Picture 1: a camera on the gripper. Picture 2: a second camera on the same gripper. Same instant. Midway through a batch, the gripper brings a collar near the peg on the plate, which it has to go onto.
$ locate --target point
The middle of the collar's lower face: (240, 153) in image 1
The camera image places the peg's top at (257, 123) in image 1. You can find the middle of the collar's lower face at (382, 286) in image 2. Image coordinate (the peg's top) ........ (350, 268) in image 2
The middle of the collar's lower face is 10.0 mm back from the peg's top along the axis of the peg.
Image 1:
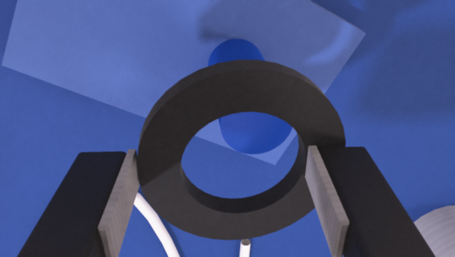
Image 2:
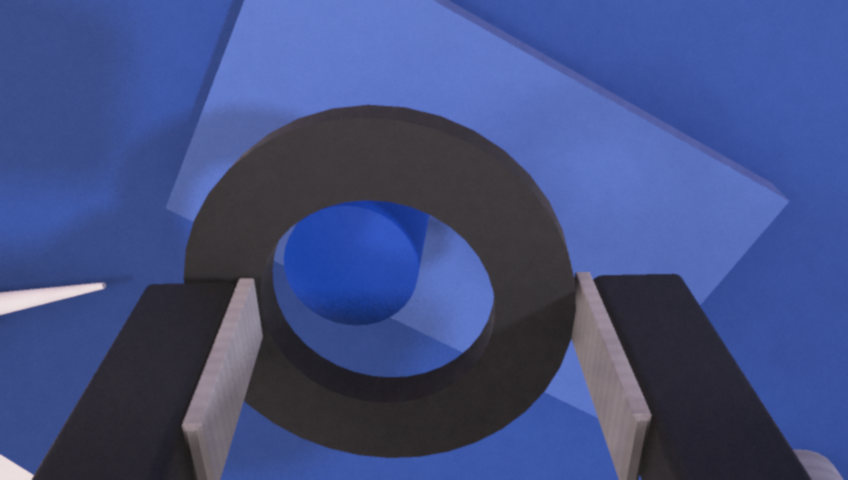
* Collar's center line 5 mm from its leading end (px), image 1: (243, 164)
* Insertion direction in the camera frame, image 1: [-0.12, -0.53, 0.84]
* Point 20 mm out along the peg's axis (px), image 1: (273, 166)

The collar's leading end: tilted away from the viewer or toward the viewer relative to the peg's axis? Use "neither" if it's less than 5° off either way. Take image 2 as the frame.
neither

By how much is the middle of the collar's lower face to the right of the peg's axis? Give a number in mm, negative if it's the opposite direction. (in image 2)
5
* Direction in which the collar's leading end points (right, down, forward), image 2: [0.08, -0.45, 0.89]

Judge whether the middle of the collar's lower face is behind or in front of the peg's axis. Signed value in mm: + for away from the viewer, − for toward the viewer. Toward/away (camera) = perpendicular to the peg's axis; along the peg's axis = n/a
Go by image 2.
-5

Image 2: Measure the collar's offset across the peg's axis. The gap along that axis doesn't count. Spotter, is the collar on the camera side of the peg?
Yes
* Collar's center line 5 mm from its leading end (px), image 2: (377, 305)
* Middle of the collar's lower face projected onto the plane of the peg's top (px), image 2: (391, 254)
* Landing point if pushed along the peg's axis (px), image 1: (234, 133)
